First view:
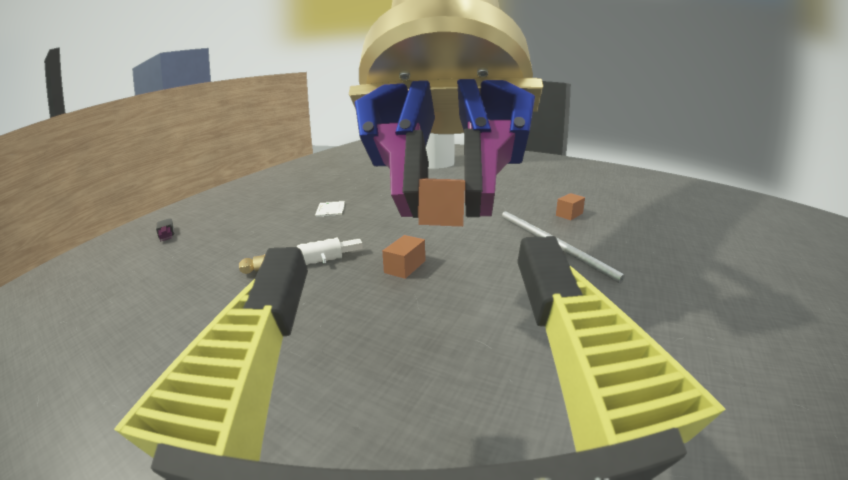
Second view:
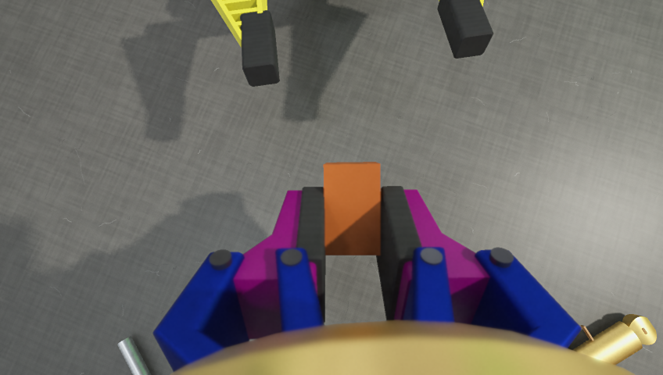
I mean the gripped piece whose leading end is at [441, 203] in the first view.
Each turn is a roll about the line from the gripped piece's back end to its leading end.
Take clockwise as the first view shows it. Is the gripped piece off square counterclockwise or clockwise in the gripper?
Clockwise
